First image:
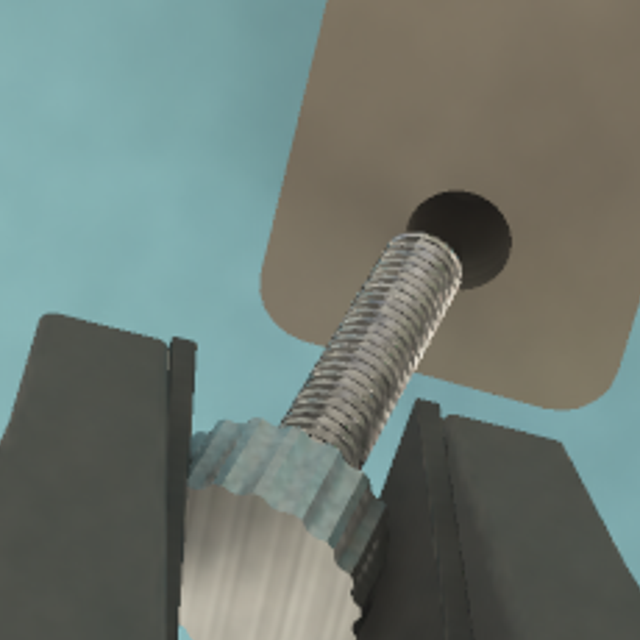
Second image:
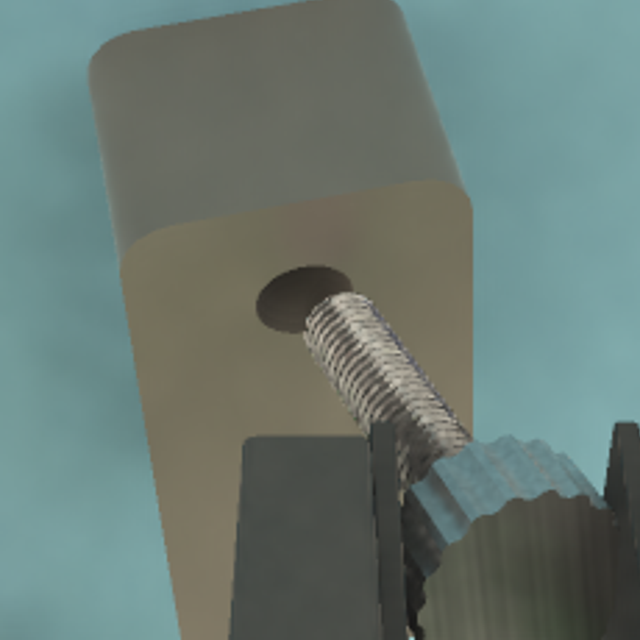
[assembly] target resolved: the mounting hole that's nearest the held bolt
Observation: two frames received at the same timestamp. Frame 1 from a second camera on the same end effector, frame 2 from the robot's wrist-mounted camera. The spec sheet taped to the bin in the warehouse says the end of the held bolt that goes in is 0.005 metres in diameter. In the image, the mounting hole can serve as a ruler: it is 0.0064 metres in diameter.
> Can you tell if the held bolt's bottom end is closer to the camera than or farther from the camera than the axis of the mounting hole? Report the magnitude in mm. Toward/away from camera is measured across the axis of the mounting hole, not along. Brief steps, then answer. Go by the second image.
The second image: tip at [339, 325], mounting hole at [304, 299]
The first image: tip at [423, 264], mounting hole at [458, 240]
Let g be the gap along the axis, d the offset away from the second image's camera, and s the offset to the right in the second image
s ≈ 1.7 mm
In the second image it looks 2.1 mm out along the axis: 0.77 g + 0.63 d - 0.01 s = 2.1
In the first image it looks 1.8 mm out along the axis: 0.37 g - 0.93 d + 0.05 s = 1.8
Solving: g = 3.2 mm, d = -0.6 mm
Answer: closer, 0.6 mm
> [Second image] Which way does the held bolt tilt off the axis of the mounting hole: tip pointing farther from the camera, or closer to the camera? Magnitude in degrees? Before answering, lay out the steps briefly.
If it were straight, the held bolt would be seen about 52° from end-on
It's seen about 37° from end-on
Its back end leans 52 - 37 = 15° closer to the camera, so its tip points farther from the camera
Answer: farther, 15°
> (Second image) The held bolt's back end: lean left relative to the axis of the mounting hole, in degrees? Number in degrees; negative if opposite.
-12
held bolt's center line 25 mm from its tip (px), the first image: [257, 557]
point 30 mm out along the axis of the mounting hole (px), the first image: [408, 481]
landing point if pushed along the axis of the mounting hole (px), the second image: [329, 287]
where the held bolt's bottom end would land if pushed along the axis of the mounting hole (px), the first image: [428, 244]
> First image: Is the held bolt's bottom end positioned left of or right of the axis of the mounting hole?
left
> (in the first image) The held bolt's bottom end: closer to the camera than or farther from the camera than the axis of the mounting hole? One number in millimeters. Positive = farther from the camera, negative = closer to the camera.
0.7
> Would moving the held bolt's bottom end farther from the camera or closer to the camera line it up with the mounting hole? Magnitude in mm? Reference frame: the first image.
closer, 0.7 mm
